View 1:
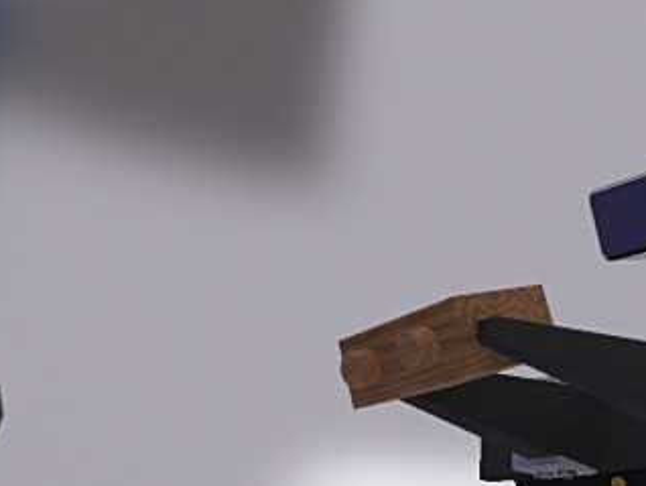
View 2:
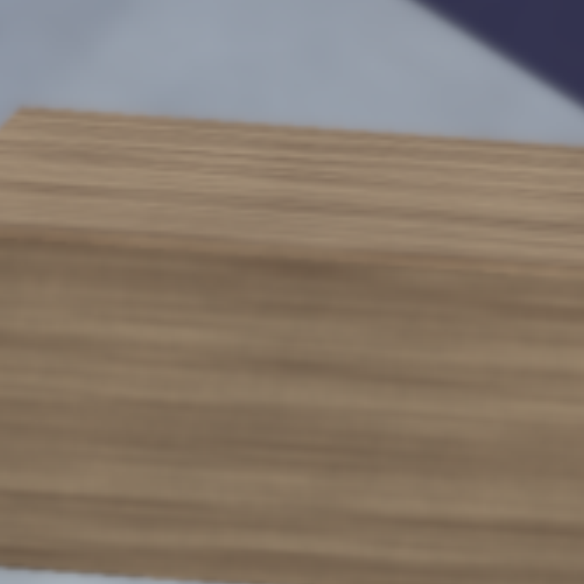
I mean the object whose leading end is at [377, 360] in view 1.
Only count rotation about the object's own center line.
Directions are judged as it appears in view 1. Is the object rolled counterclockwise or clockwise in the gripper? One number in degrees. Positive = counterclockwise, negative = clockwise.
4
